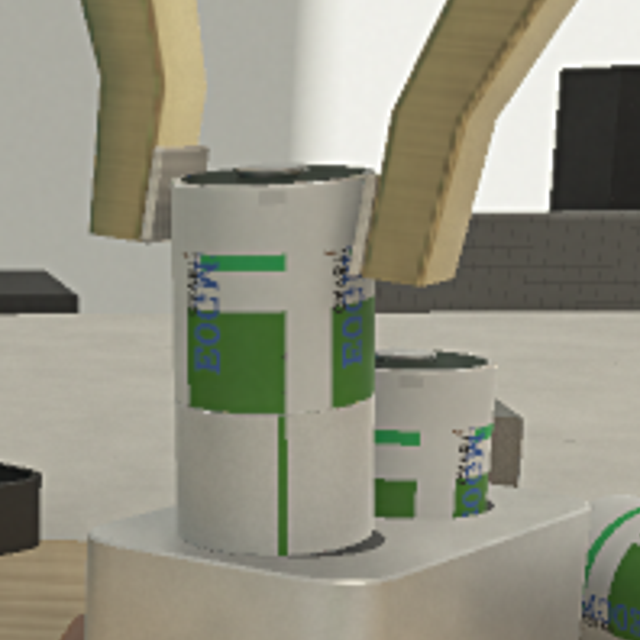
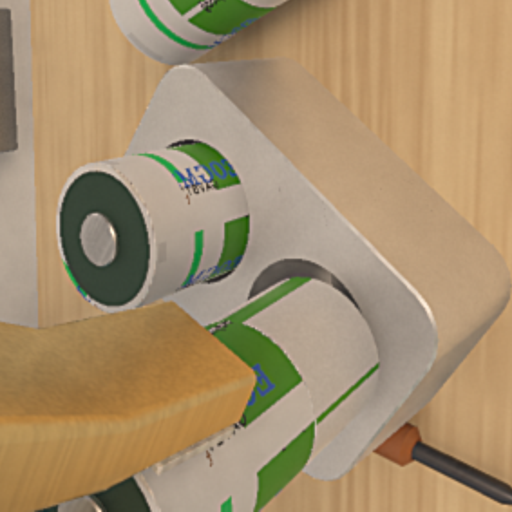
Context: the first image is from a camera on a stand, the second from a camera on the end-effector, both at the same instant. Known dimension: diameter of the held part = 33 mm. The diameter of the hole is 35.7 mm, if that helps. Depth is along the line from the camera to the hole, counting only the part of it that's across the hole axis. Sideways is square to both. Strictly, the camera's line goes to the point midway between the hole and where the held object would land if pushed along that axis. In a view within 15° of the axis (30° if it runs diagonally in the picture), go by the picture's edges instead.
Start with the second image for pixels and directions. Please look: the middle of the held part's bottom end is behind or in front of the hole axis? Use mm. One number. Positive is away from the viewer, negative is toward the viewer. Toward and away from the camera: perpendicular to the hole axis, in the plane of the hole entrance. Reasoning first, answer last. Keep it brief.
The second image: leading end at (315, 348), hole at (304, 336)
The first image: leading end at (273, 530), hole at (279, 533)
Let g be the gap along the axis, d the offset away from the second image's camera, and s the offset downward in the second image
s ≈ 3.4 mm
In the second image it looks -0.8 mm out along the axis: 0.7 g + 0.72 d - 0.01 s = -0.8
In the first image it looks 0.5 mm out along the axis: 0.98 g + 0.16 d - 0.14 s = 0.5
Solving: g = 1.4 mm, d = -2.4 mm
So: -2.4
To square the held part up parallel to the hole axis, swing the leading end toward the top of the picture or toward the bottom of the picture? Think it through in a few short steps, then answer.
Leading end at (315, 348)
50 mm back along its center line: (143, 480)
If it were straight, that would be at (130, 459)
The difference has a component of 25.3 px toward the bottom of the picture
At about 6.29 px/mm, that's 25.3 / 6.29 = 4.0 mm
Its tail end leans asin(4.0 / 50) = 5° that way, so its leading end points toward the top of the picture
So: Down
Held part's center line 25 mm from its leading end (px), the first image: (272, 389)
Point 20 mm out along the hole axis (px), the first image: (285, 421)
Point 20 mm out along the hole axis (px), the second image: (243, 371)
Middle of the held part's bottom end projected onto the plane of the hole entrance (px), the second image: (318, 346)
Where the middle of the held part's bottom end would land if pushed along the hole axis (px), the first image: (273, 538)
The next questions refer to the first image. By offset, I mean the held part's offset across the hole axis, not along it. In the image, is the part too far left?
Yes
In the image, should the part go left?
No
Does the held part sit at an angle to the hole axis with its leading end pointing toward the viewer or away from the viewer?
Away
